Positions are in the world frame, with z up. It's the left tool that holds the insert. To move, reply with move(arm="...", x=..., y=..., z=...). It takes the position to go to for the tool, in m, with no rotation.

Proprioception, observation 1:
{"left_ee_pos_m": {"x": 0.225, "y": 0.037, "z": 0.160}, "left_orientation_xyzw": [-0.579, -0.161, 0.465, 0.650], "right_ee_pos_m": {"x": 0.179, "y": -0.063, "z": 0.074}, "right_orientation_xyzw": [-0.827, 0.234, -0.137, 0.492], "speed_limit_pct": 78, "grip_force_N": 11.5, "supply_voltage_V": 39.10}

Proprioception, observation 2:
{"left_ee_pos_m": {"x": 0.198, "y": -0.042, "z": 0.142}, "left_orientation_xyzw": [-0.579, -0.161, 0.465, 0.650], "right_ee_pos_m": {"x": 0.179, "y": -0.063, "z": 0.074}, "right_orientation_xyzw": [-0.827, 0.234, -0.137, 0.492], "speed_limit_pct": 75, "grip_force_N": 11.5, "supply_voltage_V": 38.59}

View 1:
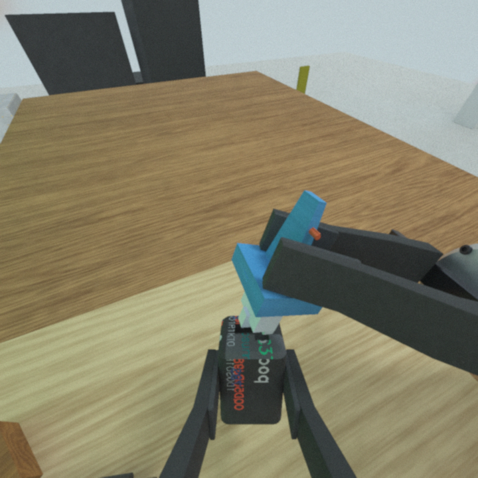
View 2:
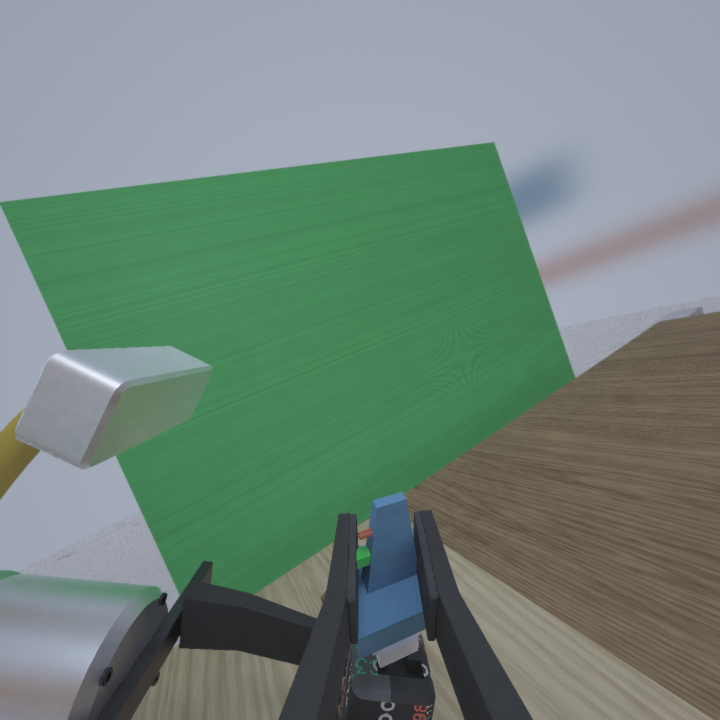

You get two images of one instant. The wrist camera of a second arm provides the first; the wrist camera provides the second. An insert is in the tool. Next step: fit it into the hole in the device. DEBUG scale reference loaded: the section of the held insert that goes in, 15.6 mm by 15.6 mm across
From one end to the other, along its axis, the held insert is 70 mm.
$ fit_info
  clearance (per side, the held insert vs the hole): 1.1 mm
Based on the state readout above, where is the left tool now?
{"x": 0.198, "y": -0.042, "z": 0.142}

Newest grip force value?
11.5 N

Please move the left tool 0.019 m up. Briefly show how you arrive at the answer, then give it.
Now at {"x": 0.198, "y": -0.042, "z": 0.142}
Move by {"x": 0.000, "y": 0.000, "z": 0.019}
x: 0.198 + 0.000 = 0.198
y: -0.042 + 0.000 = -0.042
z: 0.142 + 0.019 = 0.161
=> move(arm="left", x=0.198, y=-0.042, z=0.161)

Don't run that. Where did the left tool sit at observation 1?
{"x": 0.225, "y": 0.037, "z": 0.160}
